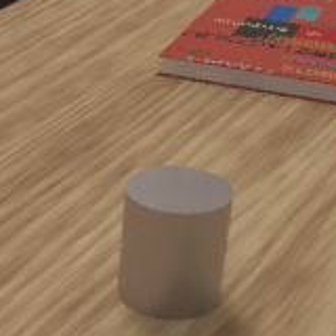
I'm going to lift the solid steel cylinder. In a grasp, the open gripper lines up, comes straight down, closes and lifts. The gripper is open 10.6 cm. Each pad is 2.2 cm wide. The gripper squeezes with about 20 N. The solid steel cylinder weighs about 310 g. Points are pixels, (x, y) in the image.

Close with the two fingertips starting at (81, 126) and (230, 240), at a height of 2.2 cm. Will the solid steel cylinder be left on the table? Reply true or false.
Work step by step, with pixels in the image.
Way in: a finger hits the solid steel cylinder at (212, 202).
Answer: true
